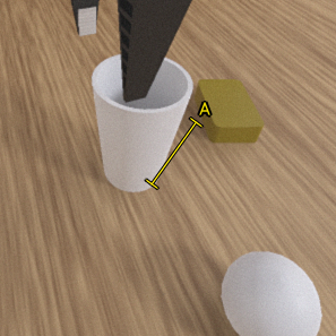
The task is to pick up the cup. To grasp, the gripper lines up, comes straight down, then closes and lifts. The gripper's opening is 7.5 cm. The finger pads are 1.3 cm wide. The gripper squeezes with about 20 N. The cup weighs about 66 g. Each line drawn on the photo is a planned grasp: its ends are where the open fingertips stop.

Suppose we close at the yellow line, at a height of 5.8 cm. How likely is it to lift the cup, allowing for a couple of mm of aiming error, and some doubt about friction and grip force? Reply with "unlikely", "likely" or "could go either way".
unlikely
